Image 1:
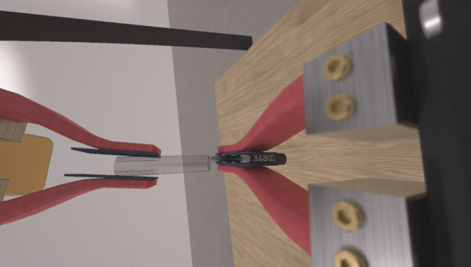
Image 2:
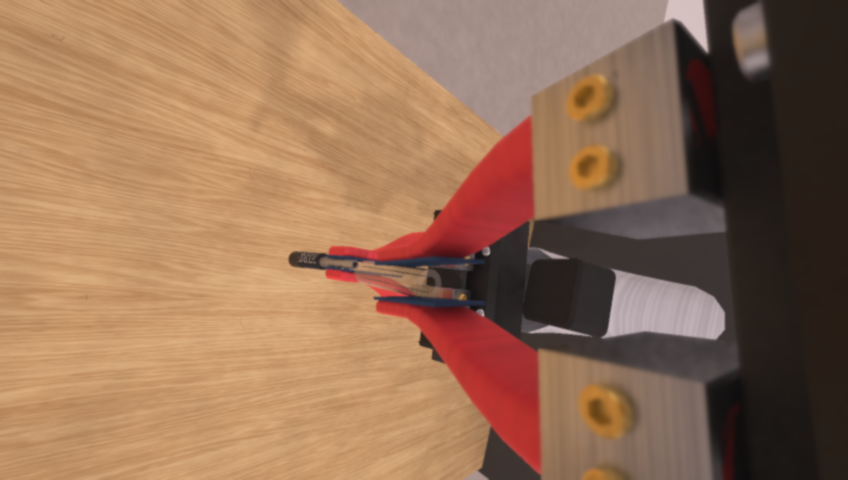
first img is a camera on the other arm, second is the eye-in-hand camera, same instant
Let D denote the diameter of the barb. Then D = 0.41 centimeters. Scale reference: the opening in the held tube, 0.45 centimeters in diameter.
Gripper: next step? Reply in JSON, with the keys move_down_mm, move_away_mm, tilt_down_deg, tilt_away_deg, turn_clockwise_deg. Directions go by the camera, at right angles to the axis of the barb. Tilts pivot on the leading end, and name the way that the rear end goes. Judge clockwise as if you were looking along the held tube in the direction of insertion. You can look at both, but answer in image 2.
{"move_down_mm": -2.4, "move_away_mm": -2.9, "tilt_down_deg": -2, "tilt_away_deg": 10, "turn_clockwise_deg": 0}
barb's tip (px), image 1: x=211, y=158
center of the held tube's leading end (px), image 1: x=209, y=163
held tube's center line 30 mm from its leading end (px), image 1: x=142, y=165
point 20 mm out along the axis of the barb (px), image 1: x=171, y=158
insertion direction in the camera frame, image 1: [0.89, 0.07, 0.46]
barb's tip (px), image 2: x=355, y=264
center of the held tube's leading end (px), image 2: x=364, y=272
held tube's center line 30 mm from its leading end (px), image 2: x=409, y=280
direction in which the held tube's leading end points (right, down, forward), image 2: [-0.59, -0.01, 0.81]
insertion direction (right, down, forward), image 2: [-0.73, -0.01, 0.69]
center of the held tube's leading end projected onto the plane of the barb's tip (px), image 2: x=360, y=271
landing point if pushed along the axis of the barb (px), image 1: x=213, y=163
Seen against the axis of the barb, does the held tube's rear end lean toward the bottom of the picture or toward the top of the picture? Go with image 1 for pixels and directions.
down
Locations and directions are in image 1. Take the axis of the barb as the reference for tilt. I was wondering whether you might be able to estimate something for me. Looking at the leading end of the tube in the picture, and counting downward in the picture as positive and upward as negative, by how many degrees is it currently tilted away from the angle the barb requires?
-2°
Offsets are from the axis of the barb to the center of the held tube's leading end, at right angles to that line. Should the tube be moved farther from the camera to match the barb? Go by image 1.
Yes
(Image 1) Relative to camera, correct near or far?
Far
